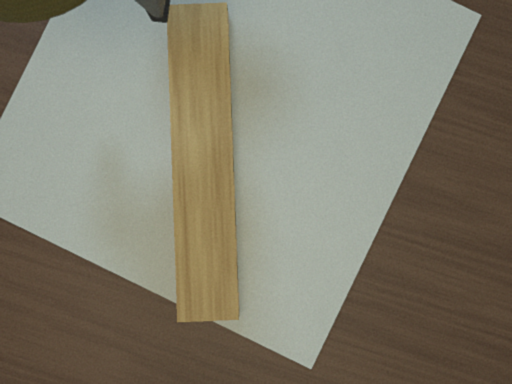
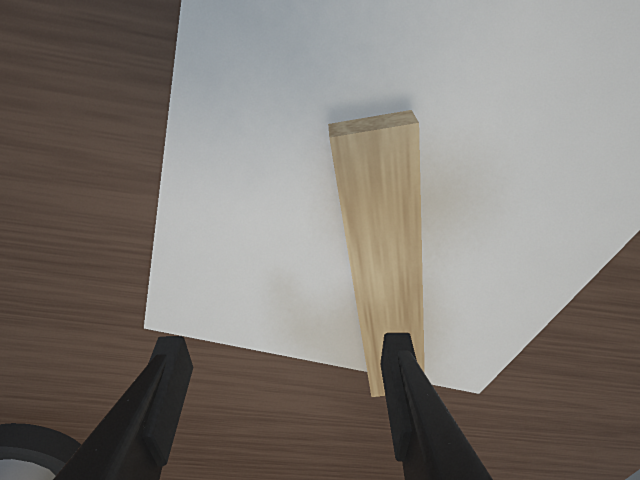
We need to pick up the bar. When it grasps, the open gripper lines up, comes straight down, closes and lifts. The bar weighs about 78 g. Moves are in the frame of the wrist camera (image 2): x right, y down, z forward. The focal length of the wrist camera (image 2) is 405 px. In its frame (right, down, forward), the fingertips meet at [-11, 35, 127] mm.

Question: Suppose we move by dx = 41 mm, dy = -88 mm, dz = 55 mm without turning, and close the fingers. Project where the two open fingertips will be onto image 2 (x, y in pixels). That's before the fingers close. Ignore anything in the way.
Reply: [320, 121] and [453, 119]

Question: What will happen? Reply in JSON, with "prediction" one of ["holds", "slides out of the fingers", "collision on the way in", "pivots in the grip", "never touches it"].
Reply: {"prediction": "holds"}

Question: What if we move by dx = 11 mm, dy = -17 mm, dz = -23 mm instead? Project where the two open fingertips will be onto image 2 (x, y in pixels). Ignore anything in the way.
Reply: [201, 310] and [437, 306]
